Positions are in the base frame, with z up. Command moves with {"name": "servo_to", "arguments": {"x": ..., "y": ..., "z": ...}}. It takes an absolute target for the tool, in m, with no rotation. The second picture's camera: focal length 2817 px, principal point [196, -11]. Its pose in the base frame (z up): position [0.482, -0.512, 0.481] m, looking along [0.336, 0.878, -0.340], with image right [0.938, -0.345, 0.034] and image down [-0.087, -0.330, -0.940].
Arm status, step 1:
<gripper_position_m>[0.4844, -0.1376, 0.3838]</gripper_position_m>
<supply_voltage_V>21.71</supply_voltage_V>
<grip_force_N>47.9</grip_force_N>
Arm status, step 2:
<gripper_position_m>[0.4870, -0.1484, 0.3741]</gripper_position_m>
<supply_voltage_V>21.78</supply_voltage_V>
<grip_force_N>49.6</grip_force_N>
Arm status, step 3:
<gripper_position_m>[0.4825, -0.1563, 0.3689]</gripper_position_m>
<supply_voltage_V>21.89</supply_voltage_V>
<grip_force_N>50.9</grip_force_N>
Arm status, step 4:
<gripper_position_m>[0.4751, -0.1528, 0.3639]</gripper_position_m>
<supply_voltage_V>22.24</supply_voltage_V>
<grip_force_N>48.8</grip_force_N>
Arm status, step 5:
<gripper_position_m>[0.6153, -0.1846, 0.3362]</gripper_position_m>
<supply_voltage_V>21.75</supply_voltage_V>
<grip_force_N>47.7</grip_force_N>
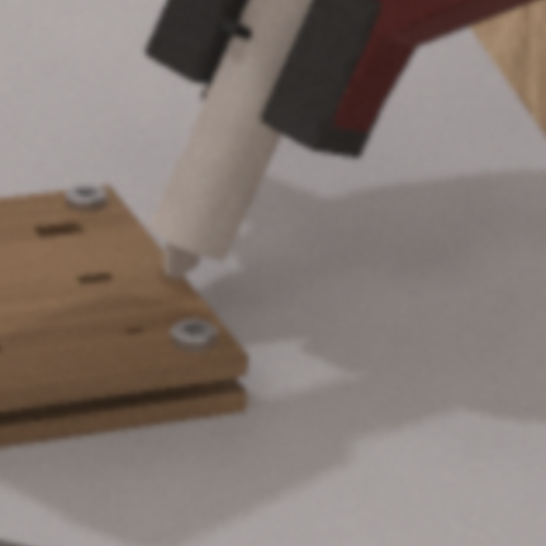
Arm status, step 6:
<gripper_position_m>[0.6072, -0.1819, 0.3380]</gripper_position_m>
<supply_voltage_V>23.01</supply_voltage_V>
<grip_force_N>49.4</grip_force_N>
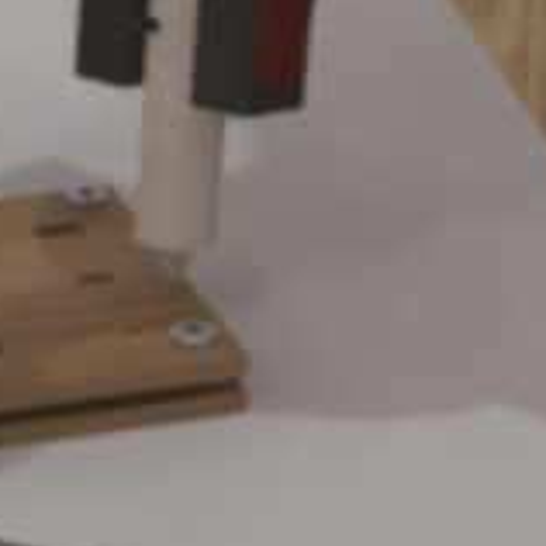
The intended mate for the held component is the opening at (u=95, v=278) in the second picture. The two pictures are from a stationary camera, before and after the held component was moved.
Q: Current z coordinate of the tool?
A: 0.3380 m

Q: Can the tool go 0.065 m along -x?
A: {"name": "servo_to", "arguments": {"x": 0.5422, "y": -0.1819, "z": 0.3380}}

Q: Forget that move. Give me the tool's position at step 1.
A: [0.4844, -0.1376, 0.3838]

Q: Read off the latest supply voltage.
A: 23.01 V

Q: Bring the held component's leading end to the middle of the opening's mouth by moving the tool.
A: {"name": "servo_to", "arguments": {"x": 0.5972, "y": -0.1787, "z": 0.3377}}
